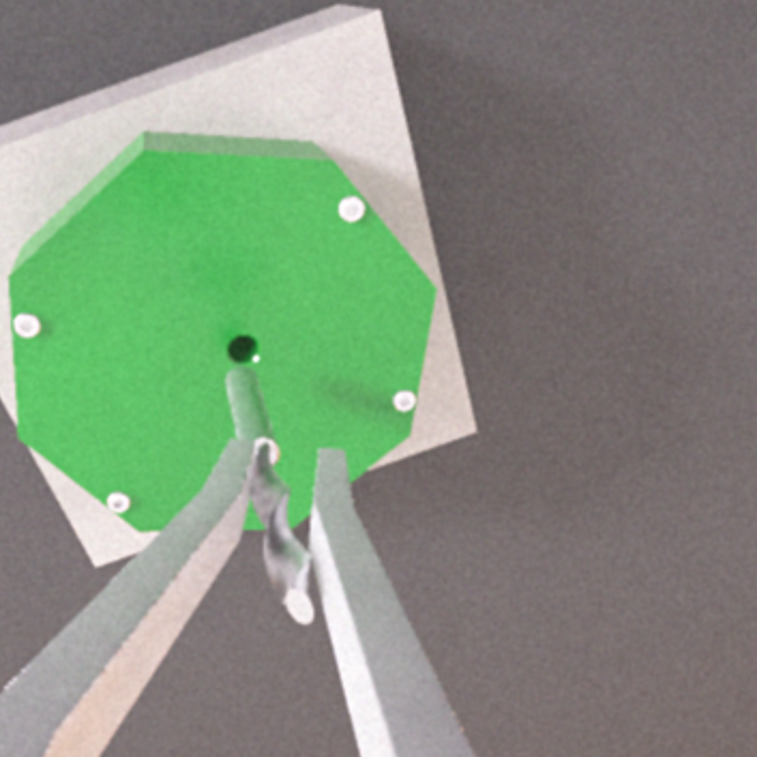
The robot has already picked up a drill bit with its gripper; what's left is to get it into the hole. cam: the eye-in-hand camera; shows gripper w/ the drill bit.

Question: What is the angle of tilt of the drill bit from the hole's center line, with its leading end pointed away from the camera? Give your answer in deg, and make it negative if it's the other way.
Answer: 0

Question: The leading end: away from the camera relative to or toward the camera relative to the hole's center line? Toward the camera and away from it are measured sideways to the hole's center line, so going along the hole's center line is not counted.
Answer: away

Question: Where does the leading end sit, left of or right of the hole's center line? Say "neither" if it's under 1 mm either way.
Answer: left

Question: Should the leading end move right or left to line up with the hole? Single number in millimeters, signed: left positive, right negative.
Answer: -2.5
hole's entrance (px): (243, 350)
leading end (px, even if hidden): (241, 379)
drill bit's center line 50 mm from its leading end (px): (270, 491)
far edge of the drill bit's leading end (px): (244, 389)
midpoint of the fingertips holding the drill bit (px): (285, 467)
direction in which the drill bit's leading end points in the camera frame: [-0.15, -0.43, 0.89]
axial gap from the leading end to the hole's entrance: 12.7 mm
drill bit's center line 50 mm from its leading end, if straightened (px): (269, 491)
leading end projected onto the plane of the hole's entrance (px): (235, 357)
